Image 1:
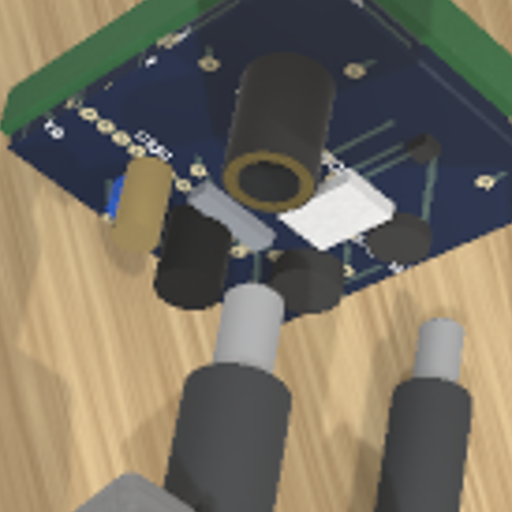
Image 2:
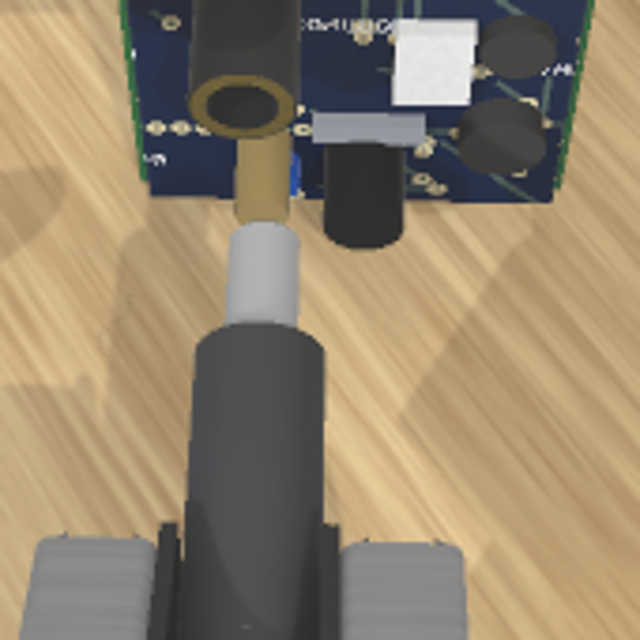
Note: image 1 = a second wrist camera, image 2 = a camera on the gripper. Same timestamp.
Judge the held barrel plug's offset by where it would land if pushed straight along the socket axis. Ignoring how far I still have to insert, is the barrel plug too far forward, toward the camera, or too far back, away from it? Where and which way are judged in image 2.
It's too far back.
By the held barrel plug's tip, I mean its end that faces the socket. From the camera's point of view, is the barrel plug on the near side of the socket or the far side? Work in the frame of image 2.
The far side.
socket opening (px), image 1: [268, 182]
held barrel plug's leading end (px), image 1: [255, 295]
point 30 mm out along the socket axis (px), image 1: [215, 452]
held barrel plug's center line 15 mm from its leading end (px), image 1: [230, 432]
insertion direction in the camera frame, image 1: [0.22, -0.85, 0.48]
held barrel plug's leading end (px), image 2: [265, 233]
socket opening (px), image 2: [242, 106]
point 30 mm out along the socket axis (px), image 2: [225, 441]
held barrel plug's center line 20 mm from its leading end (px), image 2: [255, 465]
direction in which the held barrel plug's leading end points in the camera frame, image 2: [0.02, -0.80, 0.59]
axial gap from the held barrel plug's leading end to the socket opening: 11 mm
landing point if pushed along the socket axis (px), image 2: [269, 117]
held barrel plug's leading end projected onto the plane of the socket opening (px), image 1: [274, 199]
